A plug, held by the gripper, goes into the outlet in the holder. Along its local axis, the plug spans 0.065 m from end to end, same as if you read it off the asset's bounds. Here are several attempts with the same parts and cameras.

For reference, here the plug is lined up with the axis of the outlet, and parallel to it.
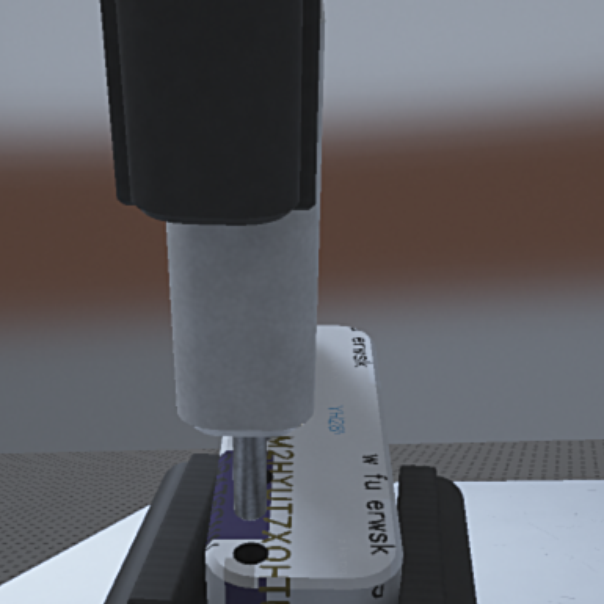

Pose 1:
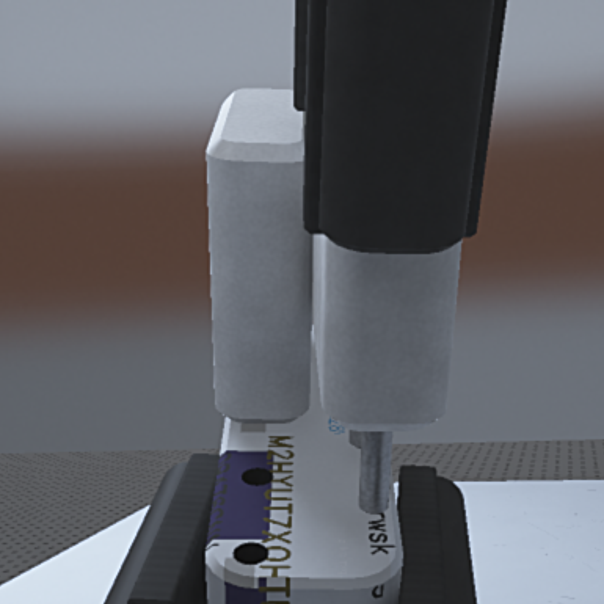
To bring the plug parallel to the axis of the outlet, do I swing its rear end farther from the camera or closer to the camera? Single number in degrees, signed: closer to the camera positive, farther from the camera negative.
3
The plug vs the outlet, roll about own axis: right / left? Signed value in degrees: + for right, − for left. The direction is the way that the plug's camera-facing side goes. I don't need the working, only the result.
2
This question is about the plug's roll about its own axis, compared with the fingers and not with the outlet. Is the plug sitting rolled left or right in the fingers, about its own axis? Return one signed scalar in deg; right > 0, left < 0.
0
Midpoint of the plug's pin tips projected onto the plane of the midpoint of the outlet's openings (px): [366, 485]
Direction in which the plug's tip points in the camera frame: [-0.03, 0.88, 0.48]

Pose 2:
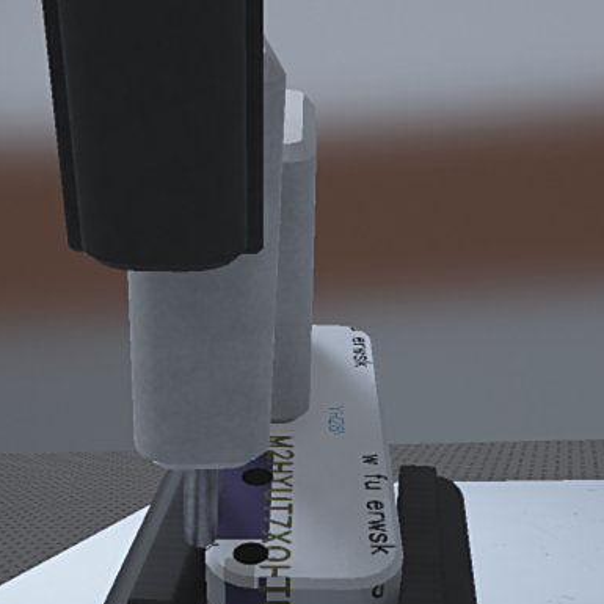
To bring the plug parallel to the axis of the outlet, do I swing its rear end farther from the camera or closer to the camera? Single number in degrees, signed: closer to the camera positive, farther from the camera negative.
0
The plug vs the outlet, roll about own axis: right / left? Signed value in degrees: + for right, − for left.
8
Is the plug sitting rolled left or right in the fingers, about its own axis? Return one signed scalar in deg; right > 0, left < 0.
5
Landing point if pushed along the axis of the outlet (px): [198, 510]
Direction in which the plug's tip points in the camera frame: [-0.08, 0.86, 0.51]

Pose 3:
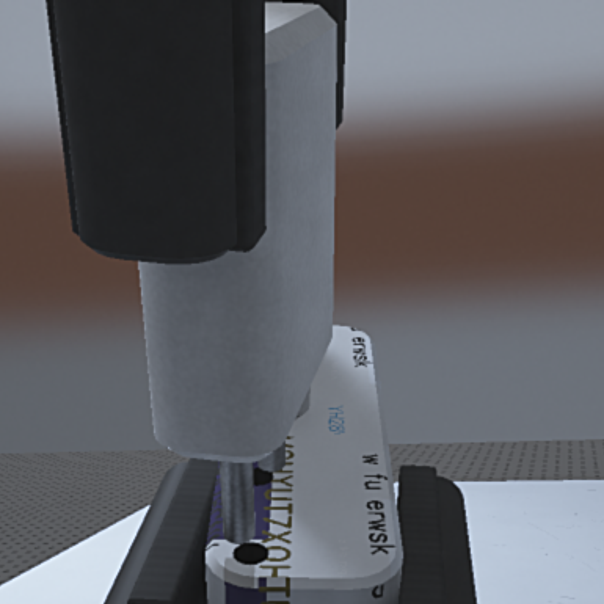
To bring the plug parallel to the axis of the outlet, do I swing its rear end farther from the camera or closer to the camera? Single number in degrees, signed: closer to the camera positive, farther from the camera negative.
2
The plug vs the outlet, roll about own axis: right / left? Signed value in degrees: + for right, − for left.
-12
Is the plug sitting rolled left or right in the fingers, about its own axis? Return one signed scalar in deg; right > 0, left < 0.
-1
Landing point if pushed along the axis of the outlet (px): [256, 512]
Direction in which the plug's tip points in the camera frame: [-0.02, 0.87, 0.48]
